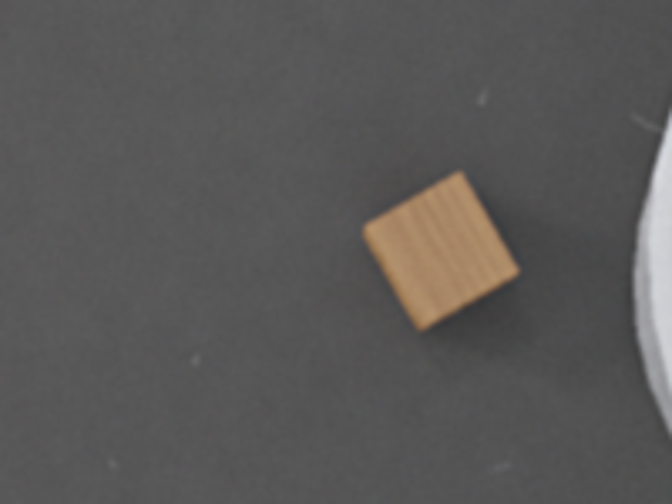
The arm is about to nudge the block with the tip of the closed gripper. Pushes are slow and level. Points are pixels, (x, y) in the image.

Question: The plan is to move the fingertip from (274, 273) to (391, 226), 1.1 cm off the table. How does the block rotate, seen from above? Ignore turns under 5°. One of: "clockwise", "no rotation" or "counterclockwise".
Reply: clockwise
